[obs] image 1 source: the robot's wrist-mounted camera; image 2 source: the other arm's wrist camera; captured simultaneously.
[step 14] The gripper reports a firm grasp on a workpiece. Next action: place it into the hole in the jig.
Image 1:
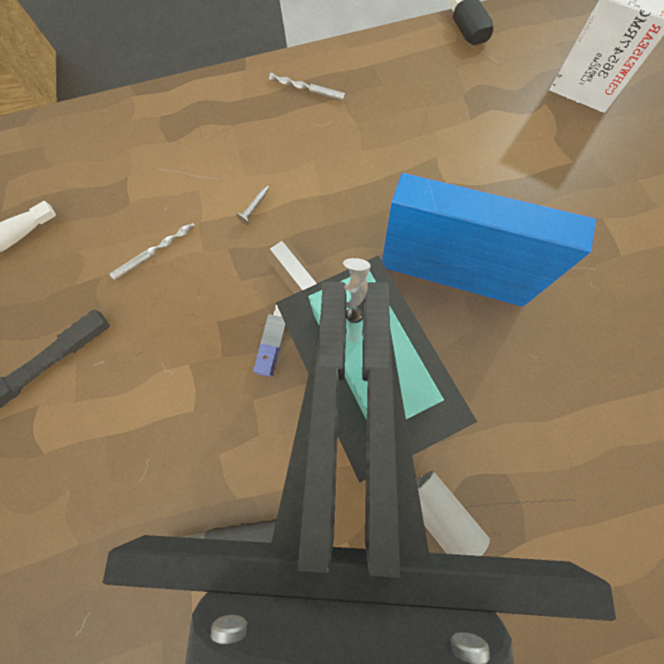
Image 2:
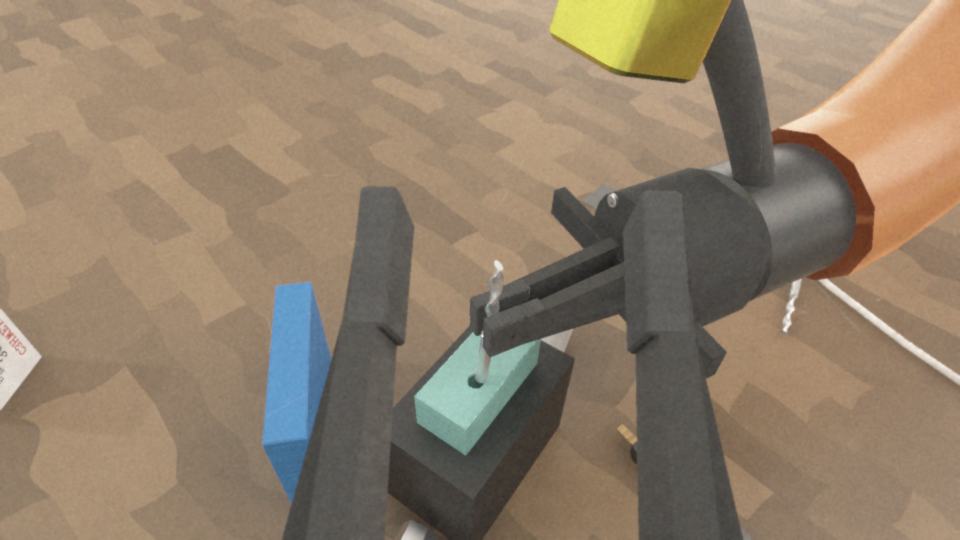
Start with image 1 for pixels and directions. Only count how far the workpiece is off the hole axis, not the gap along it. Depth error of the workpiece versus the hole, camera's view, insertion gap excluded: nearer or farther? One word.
nearer

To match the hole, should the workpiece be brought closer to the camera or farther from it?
Farther

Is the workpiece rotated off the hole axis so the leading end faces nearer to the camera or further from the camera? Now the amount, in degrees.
Further, 4°

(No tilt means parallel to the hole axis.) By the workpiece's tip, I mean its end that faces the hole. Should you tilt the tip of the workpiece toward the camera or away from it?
toward

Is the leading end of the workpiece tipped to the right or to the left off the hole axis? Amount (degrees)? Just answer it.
0°
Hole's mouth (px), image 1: [354, 329]
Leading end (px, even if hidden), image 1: [354, 335]
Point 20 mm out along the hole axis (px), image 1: [355, 306]
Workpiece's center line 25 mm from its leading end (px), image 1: [354, 314]
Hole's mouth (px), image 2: [475, 381]
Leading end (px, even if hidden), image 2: [481, 378]
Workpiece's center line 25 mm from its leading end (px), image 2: [488, 333]
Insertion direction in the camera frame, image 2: [-0.02, 0.70, 0.71]
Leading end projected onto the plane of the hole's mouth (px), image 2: [481, 379]
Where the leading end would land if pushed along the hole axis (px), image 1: [354, 335]
